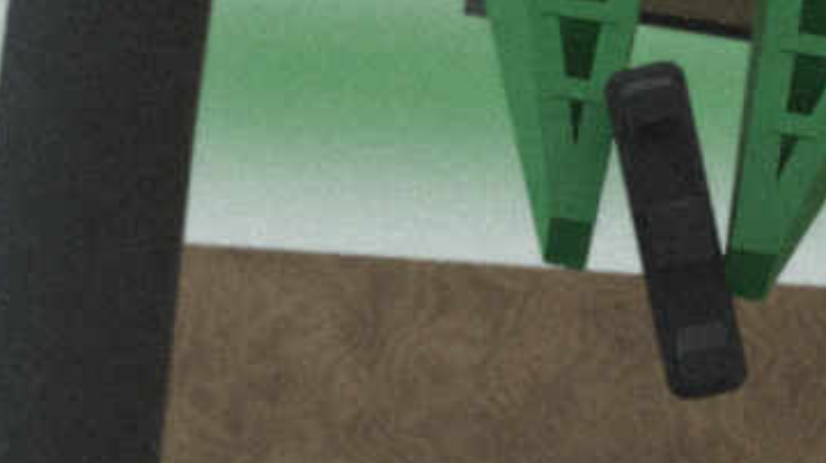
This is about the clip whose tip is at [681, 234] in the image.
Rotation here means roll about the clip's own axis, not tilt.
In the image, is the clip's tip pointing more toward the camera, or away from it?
Toward

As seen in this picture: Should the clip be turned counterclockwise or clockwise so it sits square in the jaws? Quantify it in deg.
23° clockwise

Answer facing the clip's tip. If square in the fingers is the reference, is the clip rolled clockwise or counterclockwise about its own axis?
Counterclockwise

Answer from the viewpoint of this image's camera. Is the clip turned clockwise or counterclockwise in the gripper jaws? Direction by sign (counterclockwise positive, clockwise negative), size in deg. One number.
+23

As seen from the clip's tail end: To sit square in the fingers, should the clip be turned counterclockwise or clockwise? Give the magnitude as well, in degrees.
23° counterclockwise
